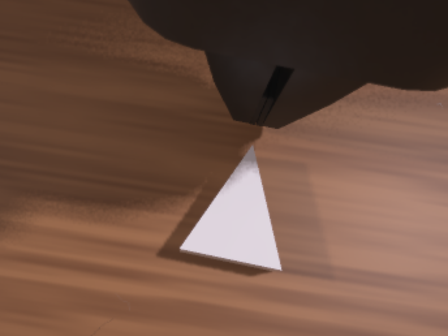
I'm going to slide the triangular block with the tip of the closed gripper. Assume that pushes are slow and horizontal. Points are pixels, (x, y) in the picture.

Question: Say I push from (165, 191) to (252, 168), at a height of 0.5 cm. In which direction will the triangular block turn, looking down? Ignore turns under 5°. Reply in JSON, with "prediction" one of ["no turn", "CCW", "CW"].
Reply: {"prediction": "CW"}
